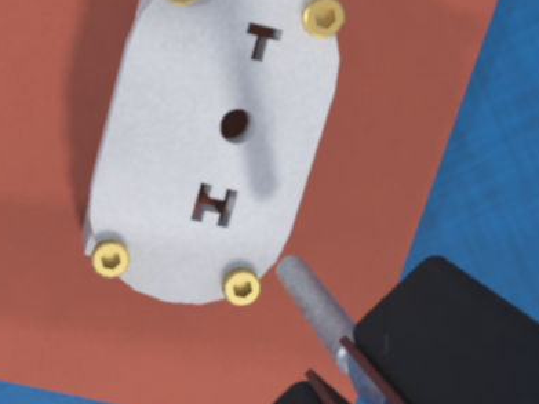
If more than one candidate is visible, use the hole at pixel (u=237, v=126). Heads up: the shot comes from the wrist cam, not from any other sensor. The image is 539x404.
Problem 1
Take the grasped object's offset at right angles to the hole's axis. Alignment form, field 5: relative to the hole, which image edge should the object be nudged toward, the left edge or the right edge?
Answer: Left edge
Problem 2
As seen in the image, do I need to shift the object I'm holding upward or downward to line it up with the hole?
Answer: upward
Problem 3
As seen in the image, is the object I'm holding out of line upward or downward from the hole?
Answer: downward
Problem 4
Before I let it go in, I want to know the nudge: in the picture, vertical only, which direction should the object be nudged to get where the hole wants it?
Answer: Up
